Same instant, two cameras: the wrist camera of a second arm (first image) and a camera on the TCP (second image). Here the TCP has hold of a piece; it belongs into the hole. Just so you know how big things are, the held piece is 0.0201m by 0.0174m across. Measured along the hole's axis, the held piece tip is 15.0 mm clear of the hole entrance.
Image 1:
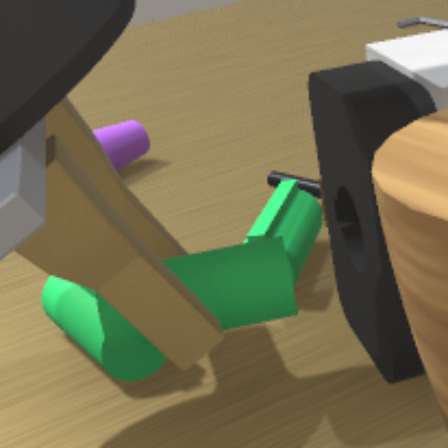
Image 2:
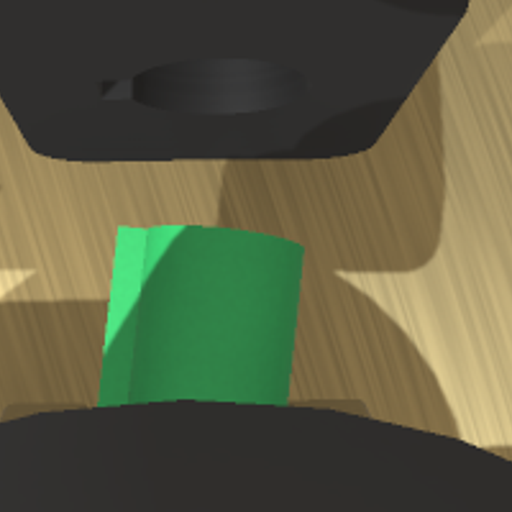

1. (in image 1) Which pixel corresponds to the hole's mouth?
(350, 228)
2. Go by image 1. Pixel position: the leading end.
(289, 275)
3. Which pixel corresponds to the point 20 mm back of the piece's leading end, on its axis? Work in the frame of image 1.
(197, 294)
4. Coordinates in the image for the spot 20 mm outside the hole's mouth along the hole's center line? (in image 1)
(261, 249)
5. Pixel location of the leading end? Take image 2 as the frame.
(224, 240)
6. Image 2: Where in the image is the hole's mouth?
(218, 88)
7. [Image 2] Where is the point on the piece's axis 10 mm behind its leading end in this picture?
(214, 332)
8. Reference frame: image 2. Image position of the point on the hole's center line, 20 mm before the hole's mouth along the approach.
(222, 277)
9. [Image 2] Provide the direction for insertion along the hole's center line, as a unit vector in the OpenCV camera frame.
[-0.01, -1.00, 0.01]
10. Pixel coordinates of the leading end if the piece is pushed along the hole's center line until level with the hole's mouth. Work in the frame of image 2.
(221, 108)
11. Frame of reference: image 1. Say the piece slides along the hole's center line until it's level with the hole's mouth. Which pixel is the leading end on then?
(355, 259)
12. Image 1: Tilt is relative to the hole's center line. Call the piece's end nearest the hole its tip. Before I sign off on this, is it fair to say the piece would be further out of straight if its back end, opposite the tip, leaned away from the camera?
Yes
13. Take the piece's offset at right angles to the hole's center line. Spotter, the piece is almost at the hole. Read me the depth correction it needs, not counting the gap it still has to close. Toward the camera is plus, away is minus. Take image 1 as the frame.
+2 mm
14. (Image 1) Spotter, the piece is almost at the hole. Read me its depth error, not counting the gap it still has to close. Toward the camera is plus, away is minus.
-2 mm
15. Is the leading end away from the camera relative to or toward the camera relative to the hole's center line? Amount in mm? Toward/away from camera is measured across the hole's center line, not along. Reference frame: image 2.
7 mm away
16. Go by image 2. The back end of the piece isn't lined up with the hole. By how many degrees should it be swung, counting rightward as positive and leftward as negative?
+7.3°
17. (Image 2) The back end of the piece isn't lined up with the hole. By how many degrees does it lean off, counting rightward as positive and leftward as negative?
-7.3°
